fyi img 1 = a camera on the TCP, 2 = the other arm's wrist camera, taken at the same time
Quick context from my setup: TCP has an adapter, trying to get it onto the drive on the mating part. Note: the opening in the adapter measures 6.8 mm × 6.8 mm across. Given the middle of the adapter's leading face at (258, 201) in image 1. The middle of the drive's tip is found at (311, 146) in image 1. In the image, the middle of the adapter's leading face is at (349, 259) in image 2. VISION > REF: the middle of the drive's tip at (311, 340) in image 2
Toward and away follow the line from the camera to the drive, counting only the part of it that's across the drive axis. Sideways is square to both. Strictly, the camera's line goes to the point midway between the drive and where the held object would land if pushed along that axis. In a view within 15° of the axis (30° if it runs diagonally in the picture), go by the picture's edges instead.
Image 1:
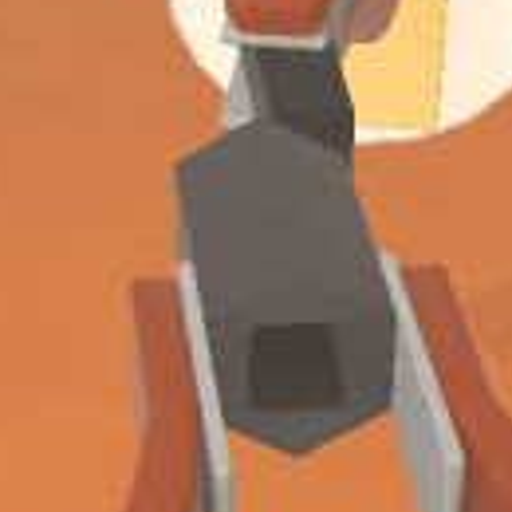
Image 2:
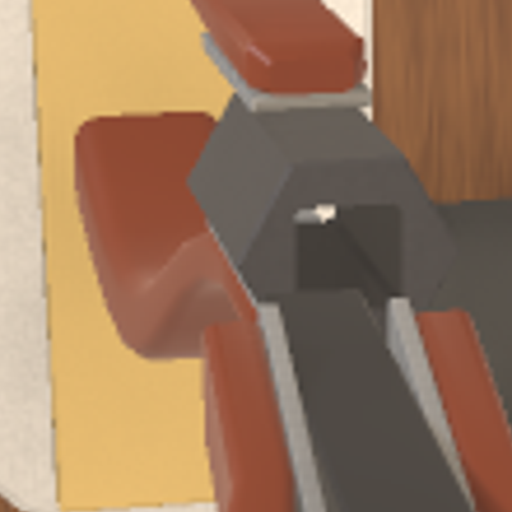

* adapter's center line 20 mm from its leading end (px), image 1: (293, 341)
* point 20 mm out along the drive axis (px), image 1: (349, 291)
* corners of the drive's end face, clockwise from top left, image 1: (270, 110), (355, 107), (351, 182), (268, 185)
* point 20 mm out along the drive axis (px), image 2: (275, 256)
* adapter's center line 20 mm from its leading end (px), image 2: (295, 186)
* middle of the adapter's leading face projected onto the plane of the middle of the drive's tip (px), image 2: (355, 271)
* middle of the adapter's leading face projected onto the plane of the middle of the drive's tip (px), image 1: (253, 181)

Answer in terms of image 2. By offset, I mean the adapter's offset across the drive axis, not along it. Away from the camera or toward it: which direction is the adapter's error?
Toward the camera.

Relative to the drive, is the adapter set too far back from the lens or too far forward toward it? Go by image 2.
Too far forward toward the lens, 2.8 mm.

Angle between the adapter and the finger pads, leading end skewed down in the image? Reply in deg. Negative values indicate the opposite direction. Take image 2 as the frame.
0

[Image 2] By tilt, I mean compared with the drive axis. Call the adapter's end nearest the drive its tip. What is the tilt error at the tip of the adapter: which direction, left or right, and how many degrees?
Right, 3°

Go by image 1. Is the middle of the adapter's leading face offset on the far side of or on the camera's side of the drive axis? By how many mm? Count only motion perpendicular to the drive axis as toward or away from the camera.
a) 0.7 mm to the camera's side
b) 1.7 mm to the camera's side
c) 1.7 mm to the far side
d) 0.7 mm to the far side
c

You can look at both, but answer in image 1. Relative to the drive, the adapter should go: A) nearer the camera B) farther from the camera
A

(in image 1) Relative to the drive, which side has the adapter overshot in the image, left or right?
Left

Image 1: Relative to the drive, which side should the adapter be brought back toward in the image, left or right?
Right
